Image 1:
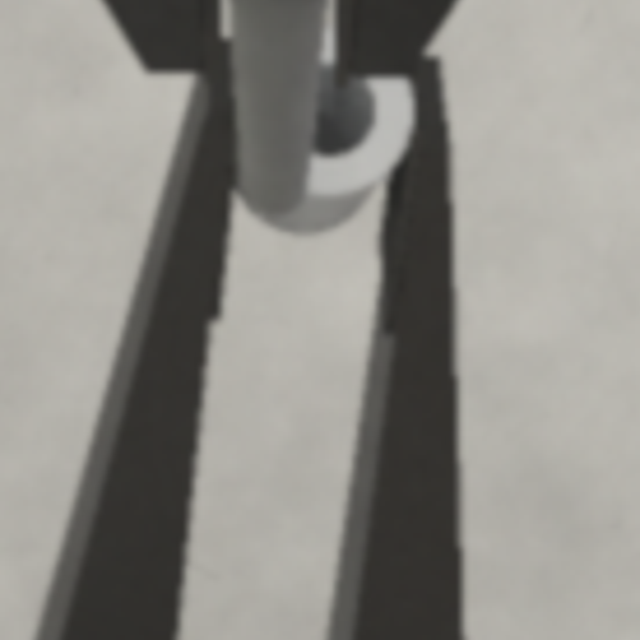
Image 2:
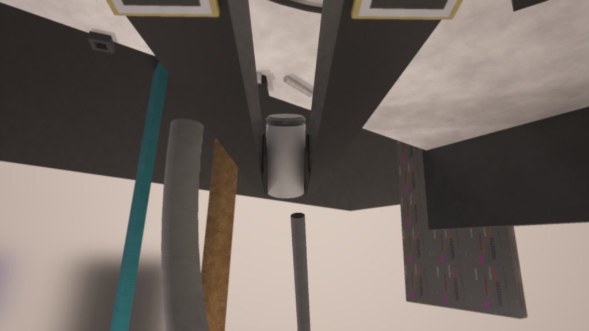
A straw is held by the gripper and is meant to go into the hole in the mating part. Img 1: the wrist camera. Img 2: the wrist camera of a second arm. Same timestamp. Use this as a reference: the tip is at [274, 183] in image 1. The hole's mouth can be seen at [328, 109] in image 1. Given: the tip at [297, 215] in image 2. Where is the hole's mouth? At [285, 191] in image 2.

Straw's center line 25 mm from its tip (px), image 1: [275, 144]
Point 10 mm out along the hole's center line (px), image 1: [337, 92]
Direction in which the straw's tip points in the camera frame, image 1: [-0.02, 0.25, 0.97]
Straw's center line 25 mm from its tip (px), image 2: [300, 265]
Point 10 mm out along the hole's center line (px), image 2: [285, 211]
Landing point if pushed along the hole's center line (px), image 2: [297, 198]
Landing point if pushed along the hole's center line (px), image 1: [269, 194]
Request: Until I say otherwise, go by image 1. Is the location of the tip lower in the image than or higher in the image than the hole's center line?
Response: Lower
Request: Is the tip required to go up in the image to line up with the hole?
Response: Yes
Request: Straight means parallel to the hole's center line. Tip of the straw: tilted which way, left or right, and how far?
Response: 3.5° to the right
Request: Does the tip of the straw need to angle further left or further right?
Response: Further left
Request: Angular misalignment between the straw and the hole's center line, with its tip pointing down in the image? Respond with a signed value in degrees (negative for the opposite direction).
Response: -0.2
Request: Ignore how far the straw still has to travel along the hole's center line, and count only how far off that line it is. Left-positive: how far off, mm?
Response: 6 mm
